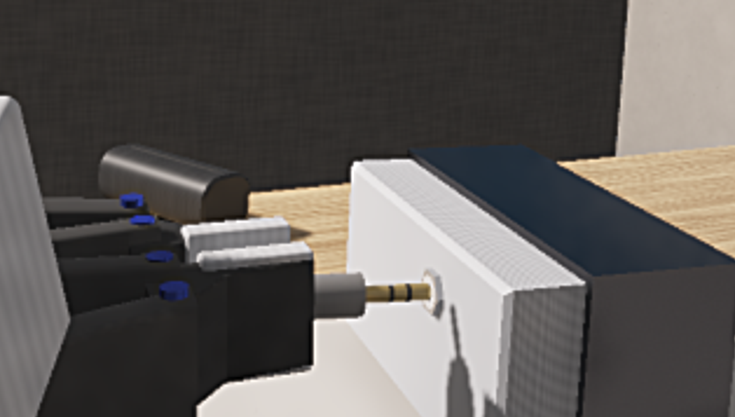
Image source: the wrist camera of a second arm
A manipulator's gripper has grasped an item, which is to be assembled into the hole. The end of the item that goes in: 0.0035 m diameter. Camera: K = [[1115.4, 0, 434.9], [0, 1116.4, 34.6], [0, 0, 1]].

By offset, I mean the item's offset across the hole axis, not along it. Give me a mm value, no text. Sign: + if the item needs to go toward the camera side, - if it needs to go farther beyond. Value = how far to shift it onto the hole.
-7.8
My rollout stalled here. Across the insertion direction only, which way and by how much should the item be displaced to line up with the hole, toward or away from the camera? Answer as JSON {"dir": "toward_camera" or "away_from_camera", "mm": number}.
{"dir": "away_from_camera", "mm": 7.8}
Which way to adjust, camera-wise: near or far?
Far.
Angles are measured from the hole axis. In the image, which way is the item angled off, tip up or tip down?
Tip down
